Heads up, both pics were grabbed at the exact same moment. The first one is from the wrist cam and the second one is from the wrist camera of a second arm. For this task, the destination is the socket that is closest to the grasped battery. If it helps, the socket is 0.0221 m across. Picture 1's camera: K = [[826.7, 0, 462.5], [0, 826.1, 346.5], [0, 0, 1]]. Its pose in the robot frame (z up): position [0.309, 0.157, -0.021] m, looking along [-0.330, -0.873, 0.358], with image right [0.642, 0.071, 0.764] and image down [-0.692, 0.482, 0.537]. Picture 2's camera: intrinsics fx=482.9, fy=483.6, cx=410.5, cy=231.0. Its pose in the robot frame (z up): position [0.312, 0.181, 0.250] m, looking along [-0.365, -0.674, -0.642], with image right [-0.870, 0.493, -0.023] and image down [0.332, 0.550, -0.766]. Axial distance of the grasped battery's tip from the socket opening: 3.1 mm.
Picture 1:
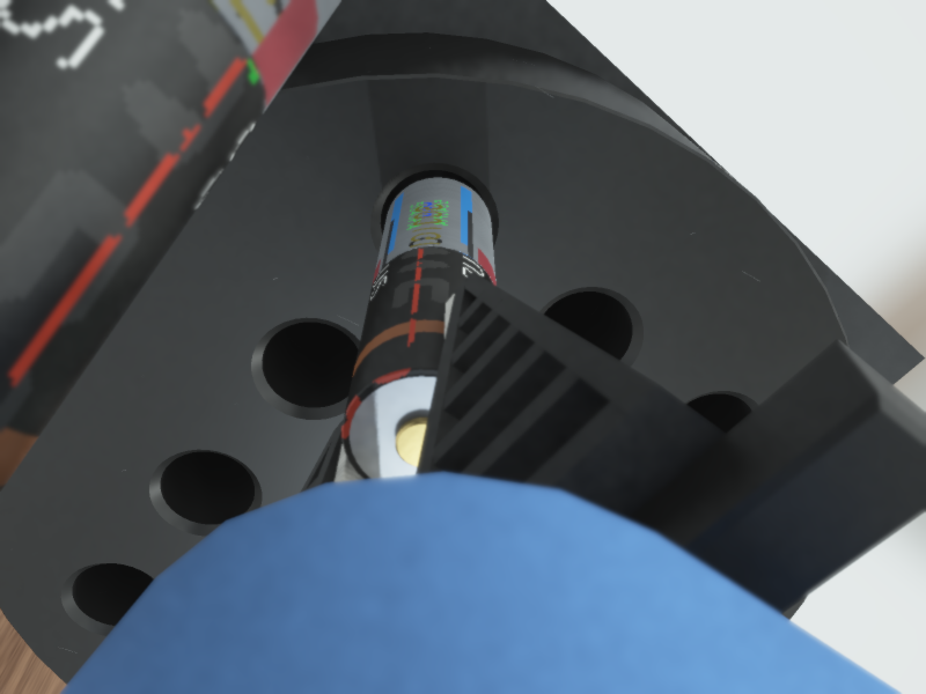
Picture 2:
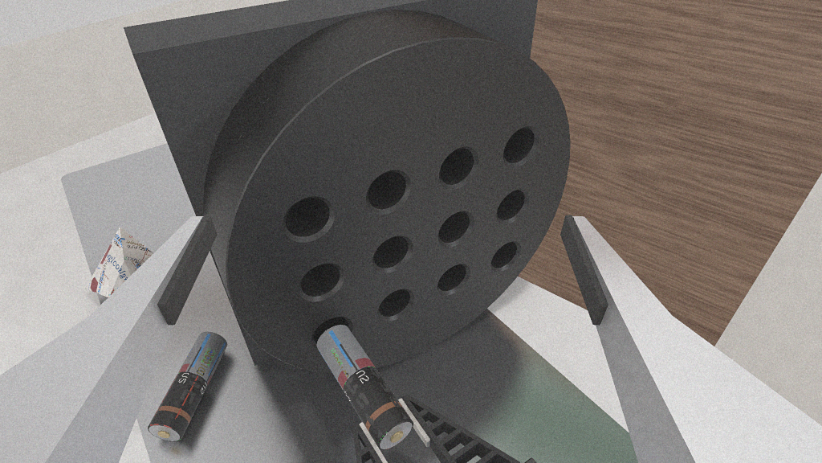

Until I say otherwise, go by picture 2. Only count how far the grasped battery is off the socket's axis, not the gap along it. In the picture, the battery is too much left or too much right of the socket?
Too much left

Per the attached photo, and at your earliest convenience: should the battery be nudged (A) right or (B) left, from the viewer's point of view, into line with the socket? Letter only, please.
A

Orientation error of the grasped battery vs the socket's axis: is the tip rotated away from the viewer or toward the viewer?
toward

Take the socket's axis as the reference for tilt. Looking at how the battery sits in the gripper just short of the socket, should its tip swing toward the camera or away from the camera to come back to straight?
Its tip should swing 3° away from the camera.

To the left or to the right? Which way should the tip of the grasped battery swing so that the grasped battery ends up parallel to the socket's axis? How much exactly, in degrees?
right, 3 degrees

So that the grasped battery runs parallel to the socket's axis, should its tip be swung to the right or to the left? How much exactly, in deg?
right, 3 degrees
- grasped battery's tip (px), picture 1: (438, 227)
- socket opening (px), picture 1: (434, 225)
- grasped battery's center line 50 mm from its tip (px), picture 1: (430, 357)
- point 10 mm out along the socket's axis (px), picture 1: (437, 244)
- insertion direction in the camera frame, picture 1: [-0.07, -0.48, 0.87]
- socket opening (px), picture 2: (332, 333)
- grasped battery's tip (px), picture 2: (333, 337)
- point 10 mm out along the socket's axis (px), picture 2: (339, 345)
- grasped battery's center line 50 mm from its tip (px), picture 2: (375, 404)
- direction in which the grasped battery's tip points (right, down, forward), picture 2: [-0.55, -0.55, 0.62]
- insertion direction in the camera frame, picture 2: [-0.49, -0.55, 0.67]
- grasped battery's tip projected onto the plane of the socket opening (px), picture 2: (330, 334)
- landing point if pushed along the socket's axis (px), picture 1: (438, 222)

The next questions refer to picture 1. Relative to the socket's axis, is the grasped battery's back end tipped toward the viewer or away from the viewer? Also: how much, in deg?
away, 1 degree
